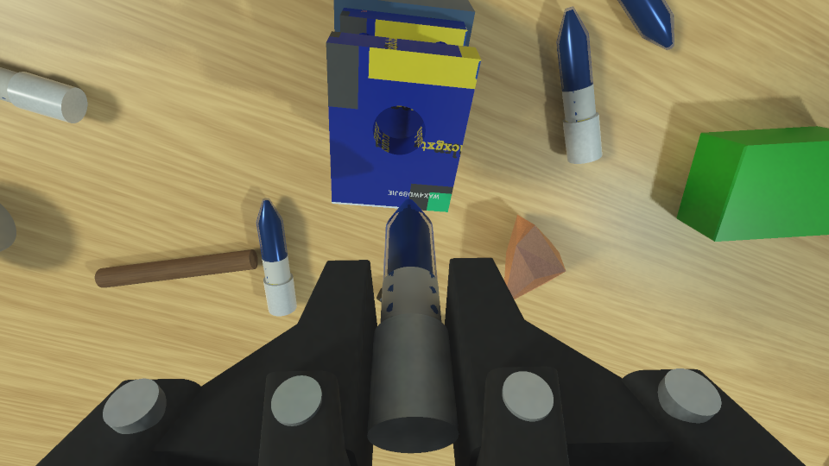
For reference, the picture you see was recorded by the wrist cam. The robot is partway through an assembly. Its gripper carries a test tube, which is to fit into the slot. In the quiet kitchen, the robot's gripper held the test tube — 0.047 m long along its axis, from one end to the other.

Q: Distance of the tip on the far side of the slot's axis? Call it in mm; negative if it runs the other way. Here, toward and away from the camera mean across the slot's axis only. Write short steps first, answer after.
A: Tip at [408, 203], slot at [399, 131]
Gap along the axis ≈ 10.3 mm
Pushed straight in, it lands at [408, 176]
Its miss has a component of 45.0 px away from the camera
Scale that way ≈ 4.0 px/mm
Offset = 45.0 / 4.0 = 11.2 mm
=> 11.2

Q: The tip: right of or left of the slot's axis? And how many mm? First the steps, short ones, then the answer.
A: Tip at [408, 203], slot at [399, 131]
Gap along the axis ≈ 10.3 mm
Pushed straight in, it lands at [408, 176]
Its miss has a component of 9.0 px right
Scale that way ≈ 4.51 px/mm
Offset = 9.0 / 4.51 = 2.0 mm
=> 2.0 mm right

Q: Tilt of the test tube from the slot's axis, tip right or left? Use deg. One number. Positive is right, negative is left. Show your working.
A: Tip at [408, 203]
30 mm back along its center line: [410, 320]
If it were straight, that would be at [410, 320]
The difference has a component of 0.0 px left
At about 6.5 px/mm, that's 0.0 / 6.5 = 0.0 mm
Its back end leans asin(0.0 / 30) = 0° that way
=> 0
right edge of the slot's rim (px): [425, 131]
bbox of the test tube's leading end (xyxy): [403, 198, 414, 207]
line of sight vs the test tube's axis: 37°
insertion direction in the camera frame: [-0.01, -0.67, 0.74]
